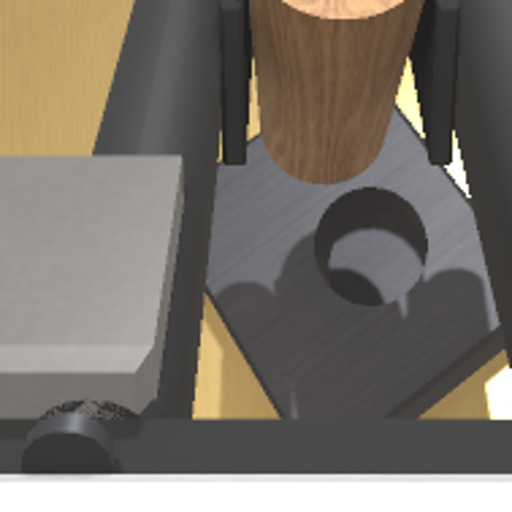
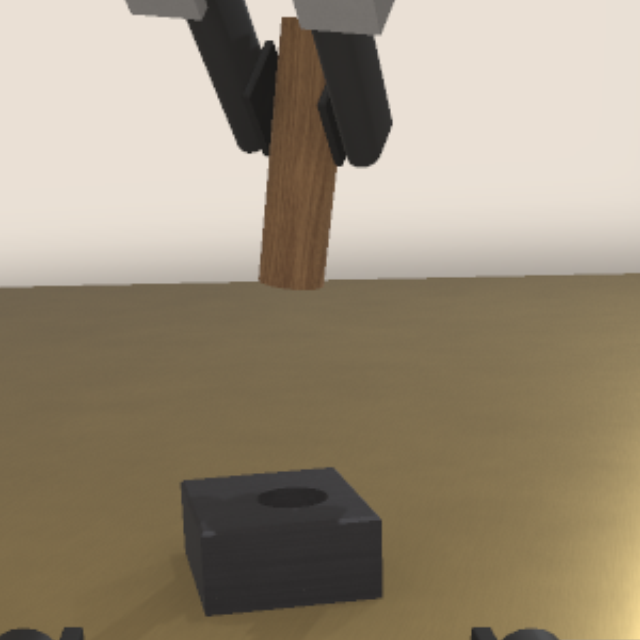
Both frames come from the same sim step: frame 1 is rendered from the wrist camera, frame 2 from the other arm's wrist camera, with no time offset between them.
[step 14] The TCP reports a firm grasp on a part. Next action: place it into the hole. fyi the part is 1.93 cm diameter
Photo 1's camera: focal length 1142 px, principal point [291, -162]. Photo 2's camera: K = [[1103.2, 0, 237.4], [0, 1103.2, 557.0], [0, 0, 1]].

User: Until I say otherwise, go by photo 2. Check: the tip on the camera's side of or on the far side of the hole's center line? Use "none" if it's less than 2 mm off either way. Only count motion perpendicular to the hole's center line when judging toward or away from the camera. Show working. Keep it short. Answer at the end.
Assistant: Photo 2: tip at [291, 282], hole at [292, 497]
Photo 1: tip at [323, 119], hole at [370, 245]
Let g be the gap along the axis, d the offset away from photo 2's camera, and s the offset to the right in photo 2
s ≈ 2.0 mm
In photo 2 it looks 62.9 mm out along the axis: 0.96 g + 0.28 d = 62.9
In photo 1 it looks 18.8 mm out along the axis: 0.22 g + 0.97 d - 0.04 s = 18.8
Solving: g = 64.1 mm, d = 4.9 mm
Answer: Far side

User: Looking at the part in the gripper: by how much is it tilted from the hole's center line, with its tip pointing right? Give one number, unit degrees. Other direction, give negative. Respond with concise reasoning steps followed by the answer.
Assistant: Tip at [291, 282]
50 mm back along its center line: [309, 99]
If it were straight, that would be at [284, 98]
The difference has a component of 24.7 px right
At about 3.63 px/mm, that's 24.7 / 3.63 = 6.8 mm
Its rear end leans asin(6.8 / 50) = 8° that way, so its tip points left
Answer: -8

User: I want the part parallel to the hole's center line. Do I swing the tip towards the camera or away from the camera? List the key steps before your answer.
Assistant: If it were straight, the part would be seen about 84° from end-on
It's seen about 79° from end-on
Its rear end leans 84 - 79 = 5° towards the camera, so its tip points away from the camera
Answer: Towards
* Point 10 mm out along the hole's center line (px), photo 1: [364, 233]
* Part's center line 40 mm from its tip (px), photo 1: [331, 29]
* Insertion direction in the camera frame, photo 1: [0.16, 0.51, 0.84]
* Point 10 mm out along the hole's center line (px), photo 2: [290, 466]
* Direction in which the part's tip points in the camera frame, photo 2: [-0.08, 0.90, 0.43]
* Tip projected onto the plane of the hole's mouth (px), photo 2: [298, 492]
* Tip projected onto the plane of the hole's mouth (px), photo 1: [369, 217]

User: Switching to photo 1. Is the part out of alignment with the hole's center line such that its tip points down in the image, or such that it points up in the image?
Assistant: Up

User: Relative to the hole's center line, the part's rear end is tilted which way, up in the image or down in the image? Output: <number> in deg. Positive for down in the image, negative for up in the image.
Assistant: 2
